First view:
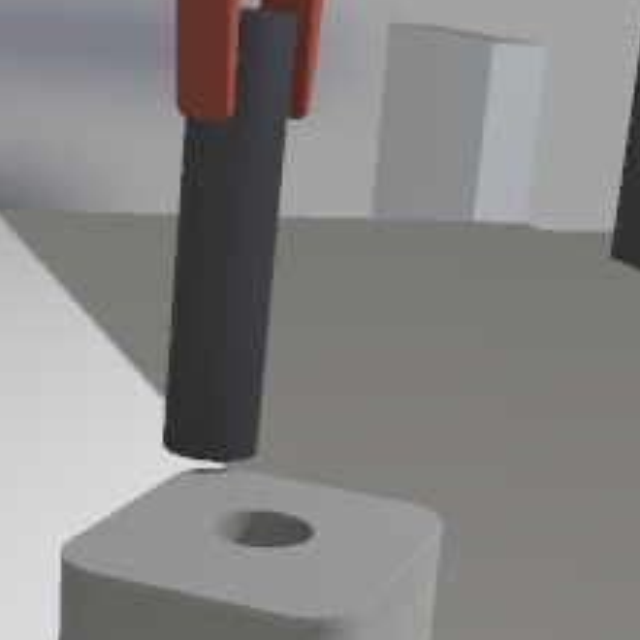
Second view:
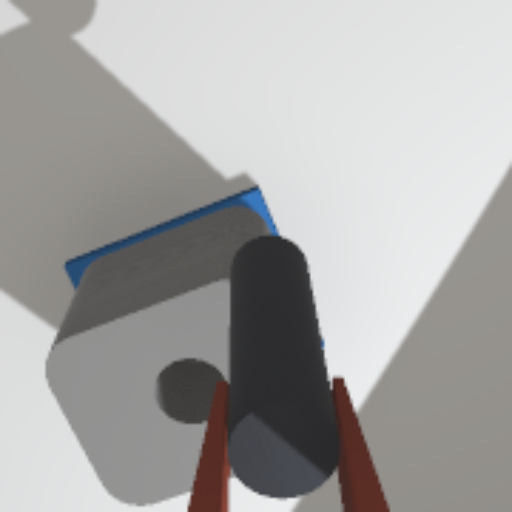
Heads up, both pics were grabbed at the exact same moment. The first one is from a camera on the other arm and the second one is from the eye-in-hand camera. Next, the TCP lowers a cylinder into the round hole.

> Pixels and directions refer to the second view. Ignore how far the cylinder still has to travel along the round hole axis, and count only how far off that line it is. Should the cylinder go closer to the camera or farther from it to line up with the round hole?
Farther
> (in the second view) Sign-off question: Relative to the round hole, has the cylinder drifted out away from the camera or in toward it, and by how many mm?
In toward the camera, 35.7 mm
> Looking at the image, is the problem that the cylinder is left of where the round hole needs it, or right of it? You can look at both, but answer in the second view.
It's right of it.
